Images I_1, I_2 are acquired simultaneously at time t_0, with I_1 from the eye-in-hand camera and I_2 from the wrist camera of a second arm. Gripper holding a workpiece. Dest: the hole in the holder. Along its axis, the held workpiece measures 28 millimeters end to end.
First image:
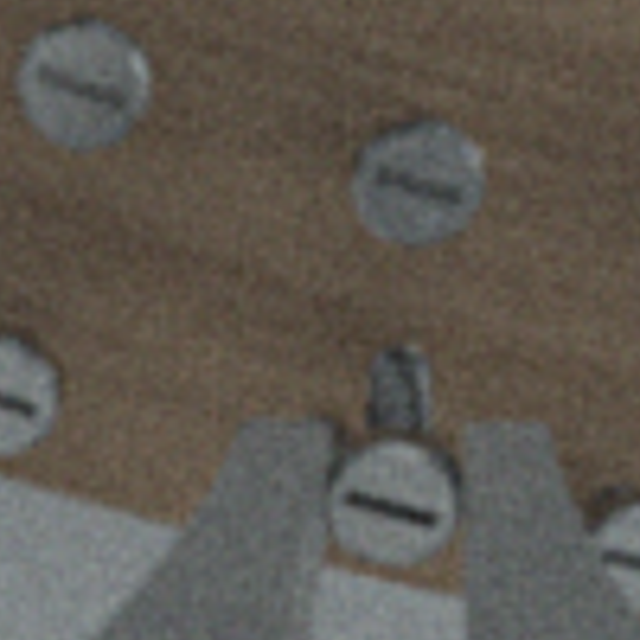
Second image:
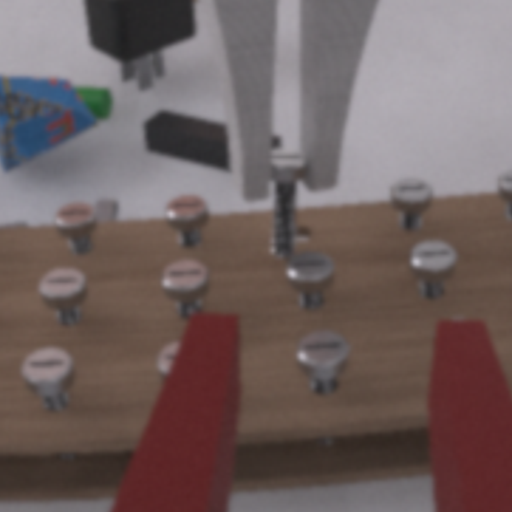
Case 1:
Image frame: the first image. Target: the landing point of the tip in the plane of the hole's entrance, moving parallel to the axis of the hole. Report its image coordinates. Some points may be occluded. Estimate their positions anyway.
[401, 371]
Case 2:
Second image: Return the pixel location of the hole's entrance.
[301, 232]
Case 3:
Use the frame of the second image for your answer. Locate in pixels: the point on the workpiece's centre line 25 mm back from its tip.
[285, 167]
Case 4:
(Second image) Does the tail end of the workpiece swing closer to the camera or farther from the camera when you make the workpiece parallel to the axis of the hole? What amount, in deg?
Closer, 5°
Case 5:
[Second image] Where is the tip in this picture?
[283, 253]
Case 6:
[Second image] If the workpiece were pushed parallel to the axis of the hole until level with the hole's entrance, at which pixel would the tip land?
[283, 254]
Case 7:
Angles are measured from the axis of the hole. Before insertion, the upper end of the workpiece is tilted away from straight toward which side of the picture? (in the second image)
Right
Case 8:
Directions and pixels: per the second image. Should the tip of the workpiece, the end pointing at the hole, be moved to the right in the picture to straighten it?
Yes
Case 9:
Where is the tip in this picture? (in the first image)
[402, 373]
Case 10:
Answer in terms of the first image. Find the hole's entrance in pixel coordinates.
[319, 444]
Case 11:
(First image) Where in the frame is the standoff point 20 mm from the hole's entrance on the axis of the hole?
[324, 529]
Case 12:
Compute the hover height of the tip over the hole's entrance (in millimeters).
0.5 mm
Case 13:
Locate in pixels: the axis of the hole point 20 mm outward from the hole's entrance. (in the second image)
[298, 170]
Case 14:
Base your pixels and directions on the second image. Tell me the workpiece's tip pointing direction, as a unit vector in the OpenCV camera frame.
[-0.01, 0.92, 0.40]
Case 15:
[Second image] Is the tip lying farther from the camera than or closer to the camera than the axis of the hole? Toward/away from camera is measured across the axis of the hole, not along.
Closer
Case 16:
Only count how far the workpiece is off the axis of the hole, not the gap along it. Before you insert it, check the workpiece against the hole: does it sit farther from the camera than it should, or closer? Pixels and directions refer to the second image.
Closer
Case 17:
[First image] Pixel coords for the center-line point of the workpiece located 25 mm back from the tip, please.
[393, 492]
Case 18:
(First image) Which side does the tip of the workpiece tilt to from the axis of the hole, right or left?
Right
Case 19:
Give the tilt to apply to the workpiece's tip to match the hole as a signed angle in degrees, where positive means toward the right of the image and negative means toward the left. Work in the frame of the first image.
-6°
